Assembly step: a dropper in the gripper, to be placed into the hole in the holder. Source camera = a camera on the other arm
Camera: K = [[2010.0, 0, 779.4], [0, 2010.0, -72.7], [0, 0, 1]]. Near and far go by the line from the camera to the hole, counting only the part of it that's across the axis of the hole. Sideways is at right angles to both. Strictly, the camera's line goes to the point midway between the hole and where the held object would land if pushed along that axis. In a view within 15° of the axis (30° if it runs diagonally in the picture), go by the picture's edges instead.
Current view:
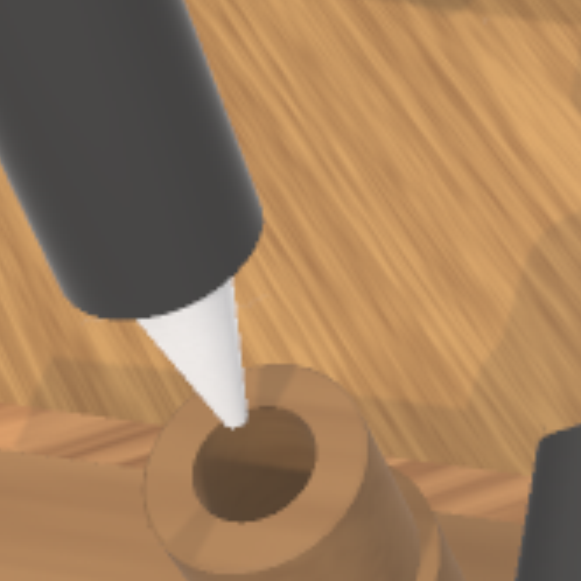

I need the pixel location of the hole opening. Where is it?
[254, 463]
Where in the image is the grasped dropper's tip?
[235, 418]
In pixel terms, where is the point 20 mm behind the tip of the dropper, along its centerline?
[172, 268]
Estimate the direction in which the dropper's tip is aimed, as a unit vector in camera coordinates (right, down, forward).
[0.12, 0.79, 0.60]
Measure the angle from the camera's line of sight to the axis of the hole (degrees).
32
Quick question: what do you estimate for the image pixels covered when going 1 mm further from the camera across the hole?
9.1
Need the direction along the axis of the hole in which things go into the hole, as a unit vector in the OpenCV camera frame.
[0.08, 0.66, 0.75]
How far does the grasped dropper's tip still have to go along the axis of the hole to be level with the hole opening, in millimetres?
5 mm
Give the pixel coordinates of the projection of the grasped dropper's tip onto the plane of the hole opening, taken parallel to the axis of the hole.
[250, 443]
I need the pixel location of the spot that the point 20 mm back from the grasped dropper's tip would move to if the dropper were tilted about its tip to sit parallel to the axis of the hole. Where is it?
[169, 306]
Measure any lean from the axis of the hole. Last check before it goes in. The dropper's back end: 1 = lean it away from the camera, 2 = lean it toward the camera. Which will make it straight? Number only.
2
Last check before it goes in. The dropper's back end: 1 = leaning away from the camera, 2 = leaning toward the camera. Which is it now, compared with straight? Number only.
1
